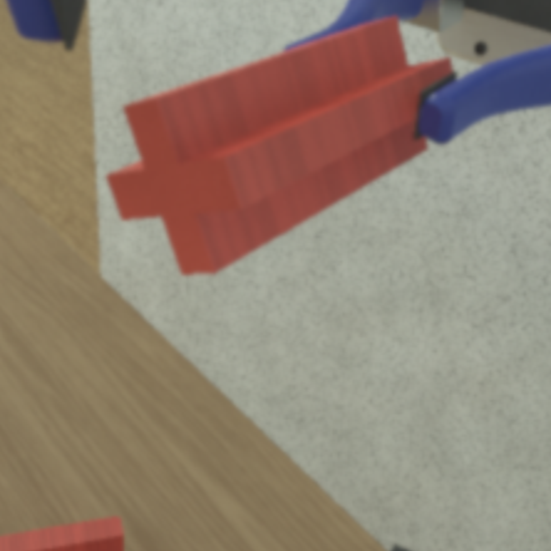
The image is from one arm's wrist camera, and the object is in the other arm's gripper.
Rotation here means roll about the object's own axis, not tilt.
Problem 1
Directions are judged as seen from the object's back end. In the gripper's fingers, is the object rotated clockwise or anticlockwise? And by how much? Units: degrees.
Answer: 26° clockwise
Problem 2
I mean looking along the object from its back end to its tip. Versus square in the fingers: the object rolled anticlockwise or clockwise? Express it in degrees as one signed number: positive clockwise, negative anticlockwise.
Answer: +26
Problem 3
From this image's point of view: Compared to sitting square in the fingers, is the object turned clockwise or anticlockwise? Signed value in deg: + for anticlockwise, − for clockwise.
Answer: +26
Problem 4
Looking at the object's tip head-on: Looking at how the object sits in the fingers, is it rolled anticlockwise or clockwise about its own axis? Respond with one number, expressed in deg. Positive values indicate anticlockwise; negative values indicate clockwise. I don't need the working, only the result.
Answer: +26
